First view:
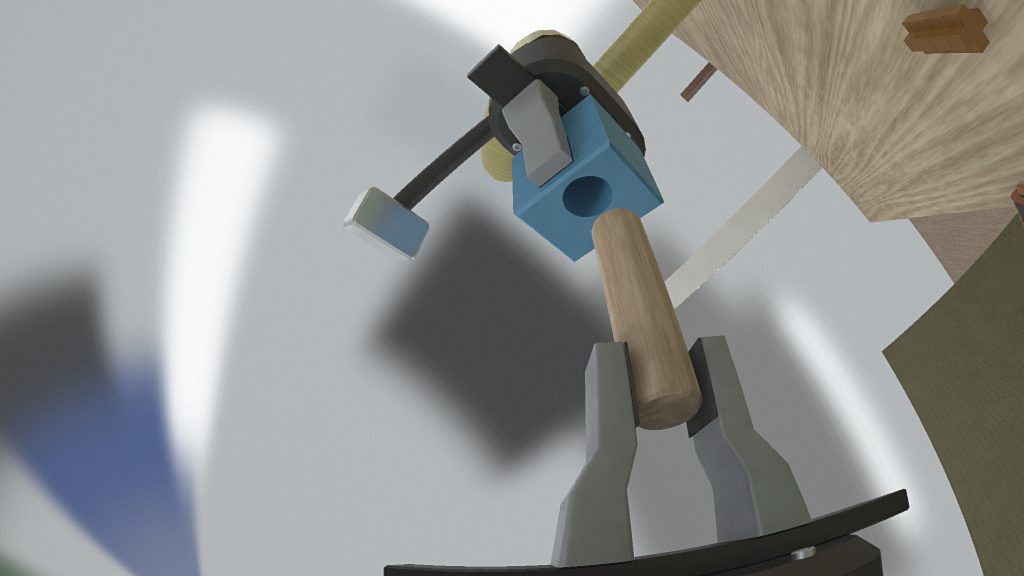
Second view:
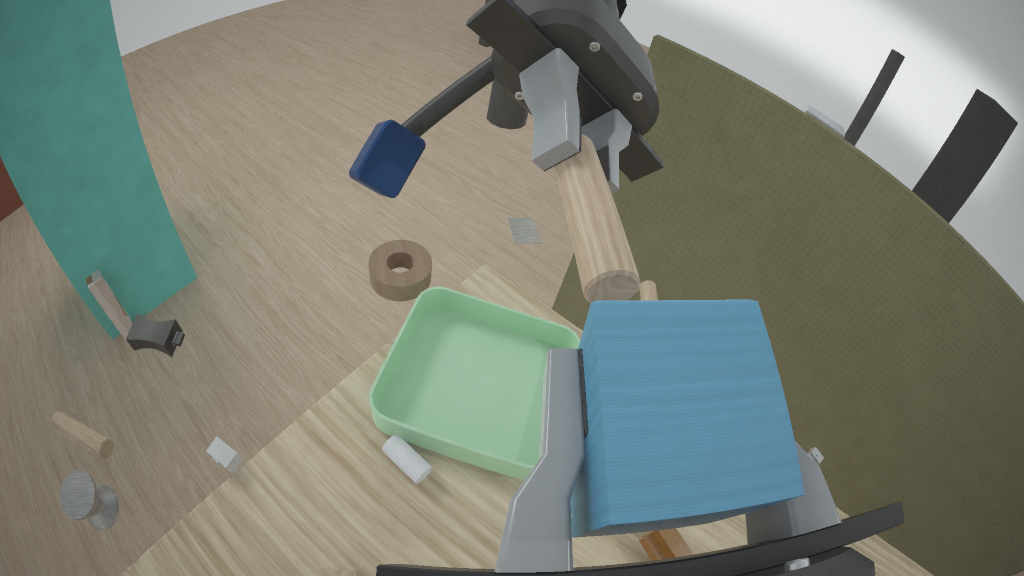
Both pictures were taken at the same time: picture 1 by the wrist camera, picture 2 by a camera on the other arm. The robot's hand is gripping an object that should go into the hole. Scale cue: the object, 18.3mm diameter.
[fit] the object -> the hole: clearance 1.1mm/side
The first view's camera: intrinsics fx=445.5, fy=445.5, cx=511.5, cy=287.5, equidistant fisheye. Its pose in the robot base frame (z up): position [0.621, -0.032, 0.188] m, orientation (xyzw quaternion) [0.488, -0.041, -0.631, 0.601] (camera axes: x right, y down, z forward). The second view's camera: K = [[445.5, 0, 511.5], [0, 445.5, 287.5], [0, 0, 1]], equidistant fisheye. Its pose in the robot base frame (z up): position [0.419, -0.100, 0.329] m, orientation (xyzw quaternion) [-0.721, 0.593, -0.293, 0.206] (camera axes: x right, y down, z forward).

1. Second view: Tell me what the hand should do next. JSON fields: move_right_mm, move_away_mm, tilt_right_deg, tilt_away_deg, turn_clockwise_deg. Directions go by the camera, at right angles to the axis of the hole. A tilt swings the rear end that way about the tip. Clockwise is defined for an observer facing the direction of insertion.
{"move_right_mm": 1.4, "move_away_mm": -7.8, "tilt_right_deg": 5, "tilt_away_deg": -1, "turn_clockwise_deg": 0}
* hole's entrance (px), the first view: (587, 197)
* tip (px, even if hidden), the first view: (616, 228)
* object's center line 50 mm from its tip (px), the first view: (647, 336)
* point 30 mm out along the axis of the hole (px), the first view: (599, 247)
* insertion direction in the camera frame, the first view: [-0.02, -0.74, 0.67]
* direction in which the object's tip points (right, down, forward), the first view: [0.00, -0.68, 0.74]
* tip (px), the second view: (612, 291)
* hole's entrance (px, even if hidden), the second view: (626, 354)
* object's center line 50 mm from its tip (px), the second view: (583, 186)
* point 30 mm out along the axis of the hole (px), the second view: (612, 264)
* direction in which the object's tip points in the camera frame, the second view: [0.08, 0.79, -0.60]
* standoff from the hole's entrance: 25.4 mm
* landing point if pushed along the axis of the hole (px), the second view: (623, 366)
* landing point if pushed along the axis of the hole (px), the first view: (604, 187)
